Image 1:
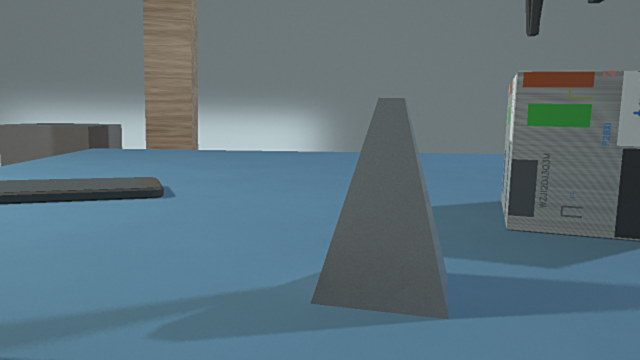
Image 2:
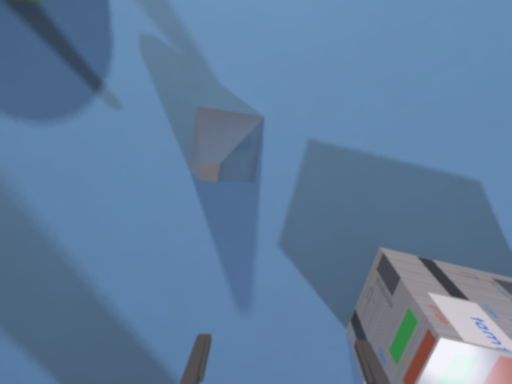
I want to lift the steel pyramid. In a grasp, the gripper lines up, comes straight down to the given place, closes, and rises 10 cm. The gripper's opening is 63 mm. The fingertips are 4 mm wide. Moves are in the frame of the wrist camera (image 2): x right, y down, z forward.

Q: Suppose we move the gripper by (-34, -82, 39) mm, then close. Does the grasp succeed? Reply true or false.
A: true

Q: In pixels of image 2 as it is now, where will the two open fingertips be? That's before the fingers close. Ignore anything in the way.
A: (161, 160) and (273, 163)

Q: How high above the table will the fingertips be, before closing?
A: 42 mm

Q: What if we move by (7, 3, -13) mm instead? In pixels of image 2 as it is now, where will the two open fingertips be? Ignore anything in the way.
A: (225, 358) and (382, 364)

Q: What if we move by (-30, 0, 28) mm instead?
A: (161, 314) and (281, 318)

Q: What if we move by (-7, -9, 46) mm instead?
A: (210, 287) and (318, 290)

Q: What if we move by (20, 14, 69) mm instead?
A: (256, 312) and (353, 315)

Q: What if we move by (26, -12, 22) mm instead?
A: (267, 294) and (391, 299)

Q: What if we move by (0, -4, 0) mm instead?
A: (210, 327) and (353, 333)

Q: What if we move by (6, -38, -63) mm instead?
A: (200, 295) and (450, 304)
